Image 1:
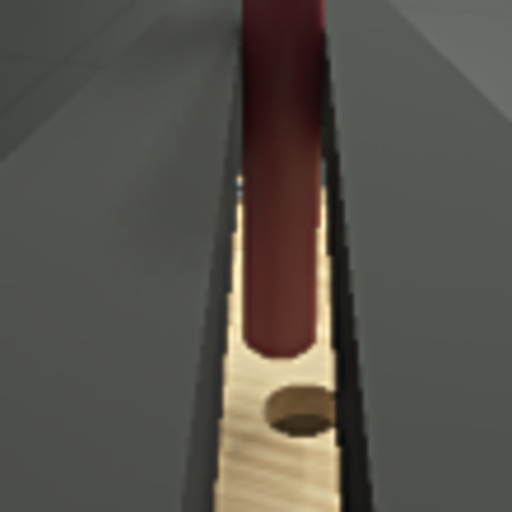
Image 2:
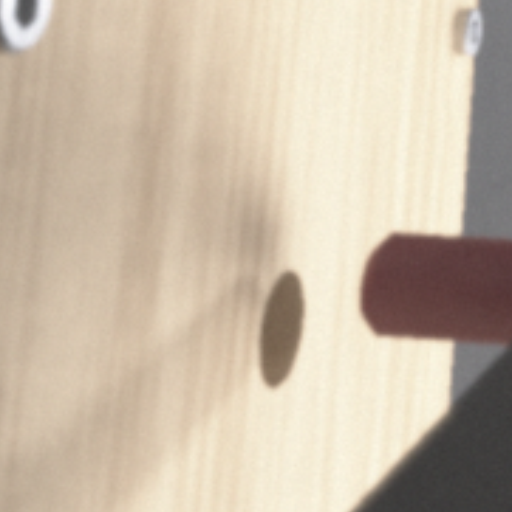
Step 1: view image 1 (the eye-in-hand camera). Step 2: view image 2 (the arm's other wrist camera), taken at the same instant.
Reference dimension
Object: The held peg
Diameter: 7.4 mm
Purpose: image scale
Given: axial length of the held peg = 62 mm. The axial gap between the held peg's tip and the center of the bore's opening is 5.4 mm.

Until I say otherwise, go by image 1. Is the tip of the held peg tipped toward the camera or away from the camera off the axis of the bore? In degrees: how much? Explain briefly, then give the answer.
If it were straight, the held peg would be seen about 55° from end-on
It's seen about 54° from end-on
Its back end leans 55 - 54 = 1° toward the camera, so its tip points away from the camera
=> 1° away
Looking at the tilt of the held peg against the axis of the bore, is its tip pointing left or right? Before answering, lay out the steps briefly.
Tip at (279, 344)
30 mm back along its center line: (283, 63)
If it were straight, that would be at (269, 63)
The difference has a component of 13.7 px right
At about 10.98 px/mm, that's 13.7 / 10.98 = 1.2 mm
Its back end leans asin(1.2 / 30) = 2° that way, so its tip points left
=> Left
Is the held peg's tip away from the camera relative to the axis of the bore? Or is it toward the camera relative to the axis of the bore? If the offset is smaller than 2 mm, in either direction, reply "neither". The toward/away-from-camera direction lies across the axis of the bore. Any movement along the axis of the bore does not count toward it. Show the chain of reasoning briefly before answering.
Image 1: tip at (279, 344), bore at (303, 409)
Image 2: tip at (372, 282), bore at (282, 328)
Let g be the gap along the axis, d the offset away from image 1's camera, and s the offset to the right in image 1
s ≈ -2.1 mm
In image 1 it looks 6.0 mm out along the axis: 0.79 g + 0.62 d + 0.01 s = 6.0
In image 2 it looks -3.3 mm across the axis (down is positive): -0.53 d + 0.85 s = -3.3
Solving: g = 5.4 mm, d = 2.9 mm
=> Away
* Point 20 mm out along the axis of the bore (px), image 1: (297, 229)
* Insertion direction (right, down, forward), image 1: [0.03, 0.95, 0.31]
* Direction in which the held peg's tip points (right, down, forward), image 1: [-0.01, 0.95, 0.31]
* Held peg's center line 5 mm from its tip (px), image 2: (441, 287)
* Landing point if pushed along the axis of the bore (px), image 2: (297, 280)
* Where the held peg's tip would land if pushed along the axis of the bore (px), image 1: (281, 390)
